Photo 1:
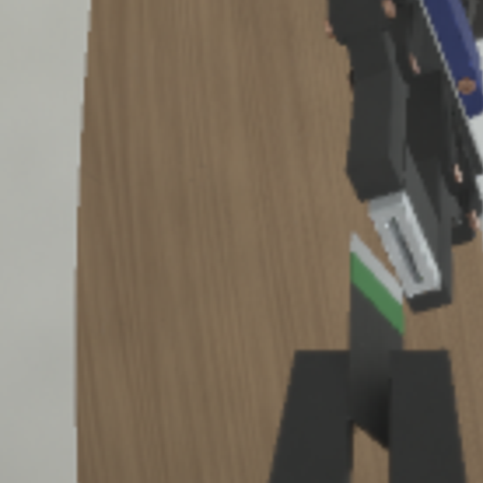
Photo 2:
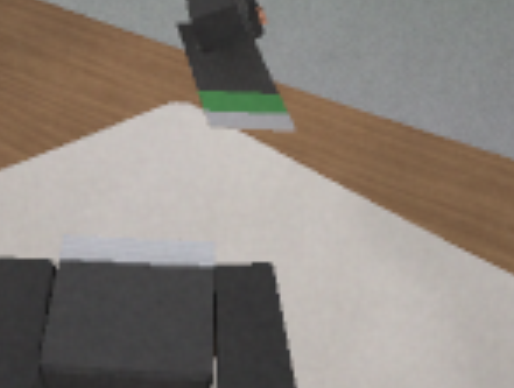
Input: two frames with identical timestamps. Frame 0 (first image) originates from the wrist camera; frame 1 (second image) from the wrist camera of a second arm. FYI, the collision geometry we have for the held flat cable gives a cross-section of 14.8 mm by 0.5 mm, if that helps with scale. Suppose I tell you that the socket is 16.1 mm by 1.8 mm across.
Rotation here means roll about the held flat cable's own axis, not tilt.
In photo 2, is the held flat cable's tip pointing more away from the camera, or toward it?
toward
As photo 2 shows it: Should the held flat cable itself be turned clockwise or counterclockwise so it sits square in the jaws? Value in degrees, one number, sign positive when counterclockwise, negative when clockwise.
29
